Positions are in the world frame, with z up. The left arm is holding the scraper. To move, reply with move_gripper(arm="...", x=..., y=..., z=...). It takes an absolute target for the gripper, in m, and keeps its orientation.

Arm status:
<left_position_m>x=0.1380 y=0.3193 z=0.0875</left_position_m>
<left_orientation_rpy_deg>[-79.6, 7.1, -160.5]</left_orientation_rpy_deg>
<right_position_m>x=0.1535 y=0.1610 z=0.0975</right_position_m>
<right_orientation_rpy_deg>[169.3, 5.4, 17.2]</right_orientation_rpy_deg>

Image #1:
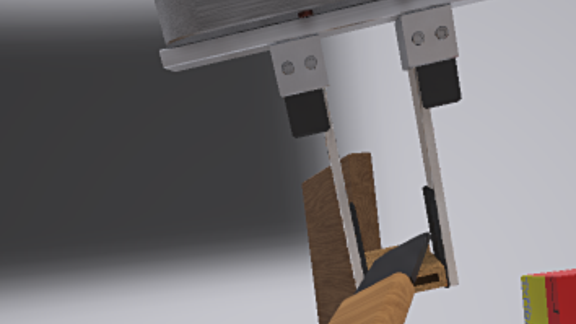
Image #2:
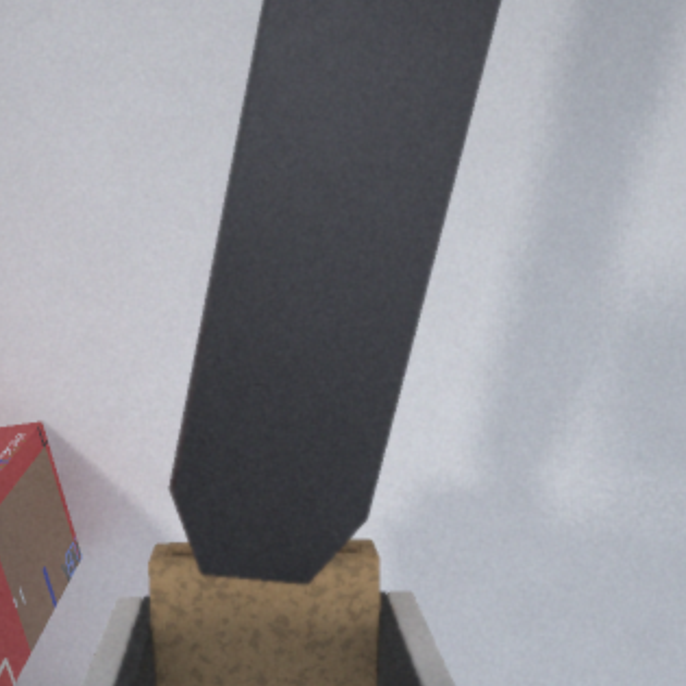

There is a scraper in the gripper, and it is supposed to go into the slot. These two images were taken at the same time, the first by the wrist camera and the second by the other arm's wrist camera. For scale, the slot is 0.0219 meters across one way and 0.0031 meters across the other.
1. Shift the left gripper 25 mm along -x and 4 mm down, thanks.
move_gripper(arm="left", x=0.1130, y=0.3193, z=0.0835)

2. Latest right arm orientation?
[169.3, 5.4, 17.2]
